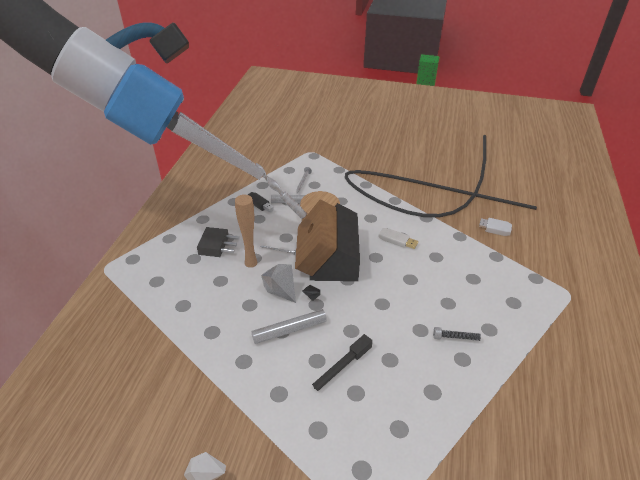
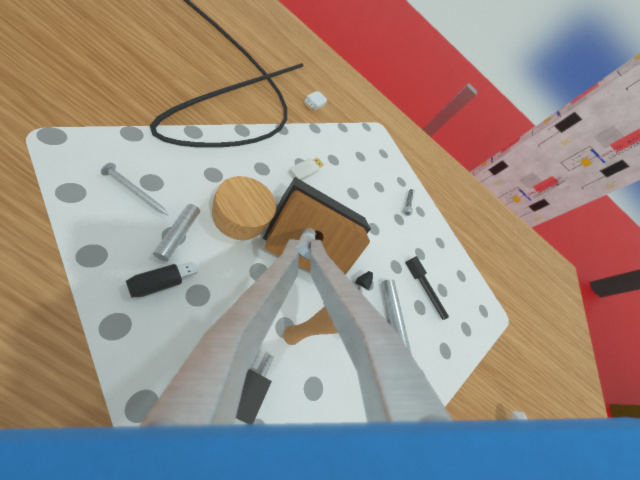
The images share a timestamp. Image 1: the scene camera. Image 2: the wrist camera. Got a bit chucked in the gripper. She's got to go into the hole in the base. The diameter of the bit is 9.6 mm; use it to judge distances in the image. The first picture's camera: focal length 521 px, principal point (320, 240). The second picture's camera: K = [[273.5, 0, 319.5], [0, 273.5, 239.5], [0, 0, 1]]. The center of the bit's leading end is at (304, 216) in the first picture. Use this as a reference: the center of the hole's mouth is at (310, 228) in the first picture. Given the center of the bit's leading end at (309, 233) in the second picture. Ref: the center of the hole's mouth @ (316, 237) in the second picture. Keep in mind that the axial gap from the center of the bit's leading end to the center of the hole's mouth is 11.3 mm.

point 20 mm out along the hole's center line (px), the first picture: (295, 221)
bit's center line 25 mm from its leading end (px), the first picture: (289, 201)
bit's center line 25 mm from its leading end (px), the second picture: (308, 237)
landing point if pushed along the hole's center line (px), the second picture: (309, 228)
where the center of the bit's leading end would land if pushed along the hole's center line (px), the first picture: (312, 220)

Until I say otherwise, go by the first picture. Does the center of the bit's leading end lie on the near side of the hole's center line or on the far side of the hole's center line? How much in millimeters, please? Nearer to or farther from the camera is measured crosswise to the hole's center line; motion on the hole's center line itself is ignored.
far side, 4.7 mm

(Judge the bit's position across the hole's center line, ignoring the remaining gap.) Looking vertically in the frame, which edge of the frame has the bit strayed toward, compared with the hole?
The top edge

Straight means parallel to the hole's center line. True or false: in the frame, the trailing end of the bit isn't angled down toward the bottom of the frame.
True

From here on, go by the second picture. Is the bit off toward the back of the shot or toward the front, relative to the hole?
Toward the front

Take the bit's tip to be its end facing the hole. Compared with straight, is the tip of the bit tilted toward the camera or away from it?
The tip is tilted 19° away from the camera.
